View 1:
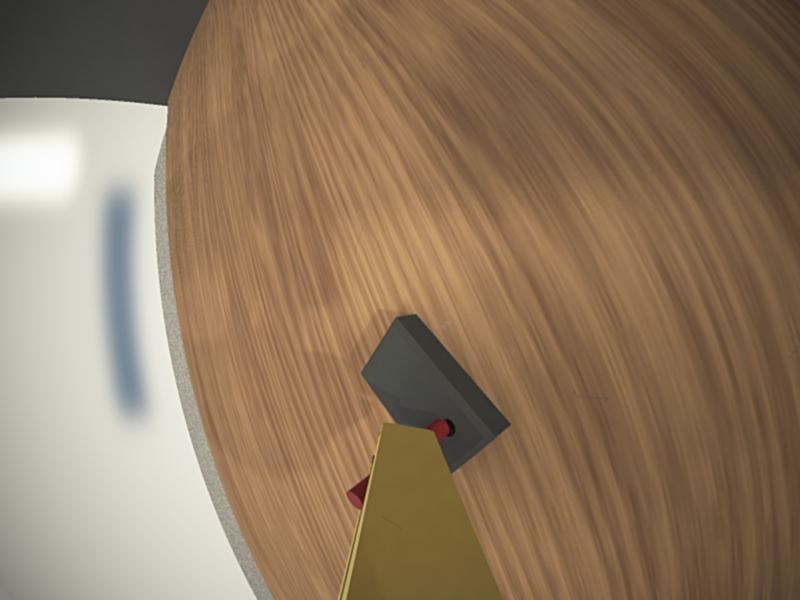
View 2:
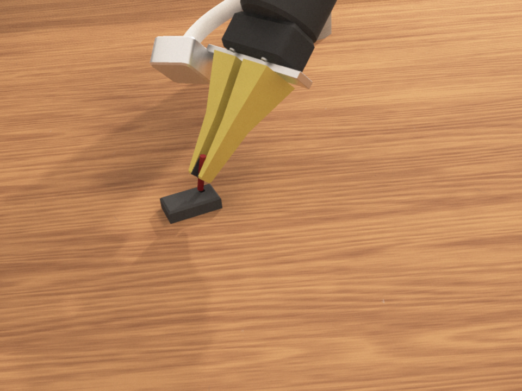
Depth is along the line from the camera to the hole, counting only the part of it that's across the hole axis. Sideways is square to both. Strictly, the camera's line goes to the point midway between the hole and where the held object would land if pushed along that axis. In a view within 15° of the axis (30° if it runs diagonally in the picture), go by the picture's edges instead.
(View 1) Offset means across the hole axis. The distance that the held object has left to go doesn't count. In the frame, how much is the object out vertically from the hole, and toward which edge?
0.9 mm, toward the top edge

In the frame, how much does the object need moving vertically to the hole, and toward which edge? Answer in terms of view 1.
0.9 mm, toward the bottom edge

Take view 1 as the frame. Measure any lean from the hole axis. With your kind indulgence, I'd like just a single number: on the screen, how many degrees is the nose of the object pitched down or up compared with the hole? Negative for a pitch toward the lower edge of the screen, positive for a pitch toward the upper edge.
+11°
